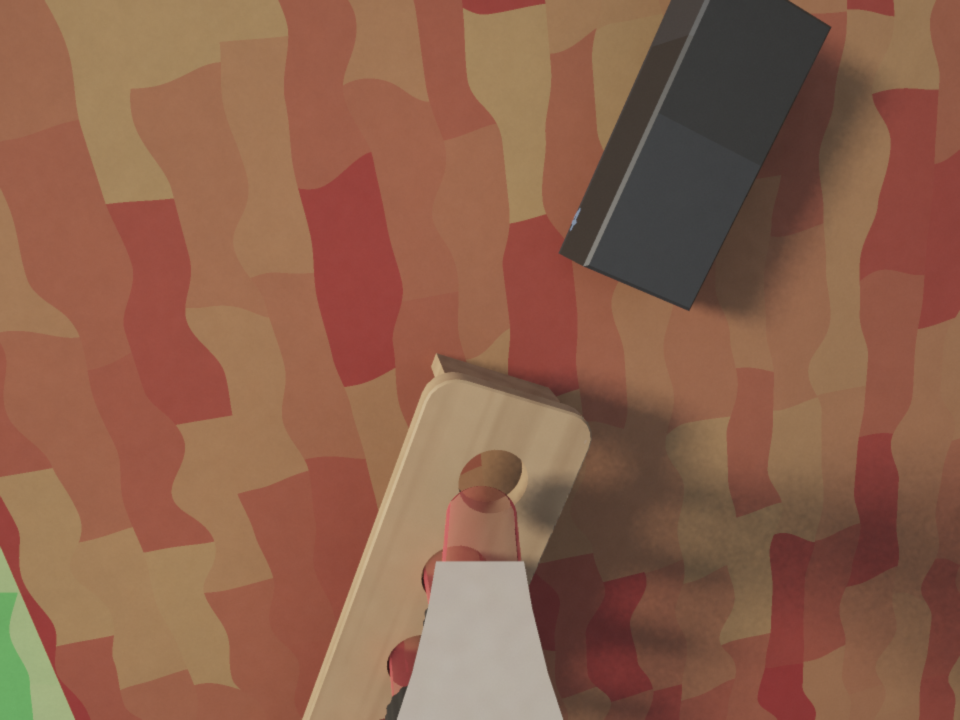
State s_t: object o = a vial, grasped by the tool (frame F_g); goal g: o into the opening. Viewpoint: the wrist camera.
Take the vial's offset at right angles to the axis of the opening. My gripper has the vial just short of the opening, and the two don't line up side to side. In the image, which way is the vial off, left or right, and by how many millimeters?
Left, 3.9 mm

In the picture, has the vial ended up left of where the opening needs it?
Yes

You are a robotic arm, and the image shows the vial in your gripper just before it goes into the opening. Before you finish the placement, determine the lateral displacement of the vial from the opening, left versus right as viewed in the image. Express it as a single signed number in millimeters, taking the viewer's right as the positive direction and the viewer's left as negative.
-3.9 mm

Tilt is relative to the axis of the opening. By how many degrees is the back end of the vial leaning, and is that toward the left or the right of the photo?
10.2°, toward the left.
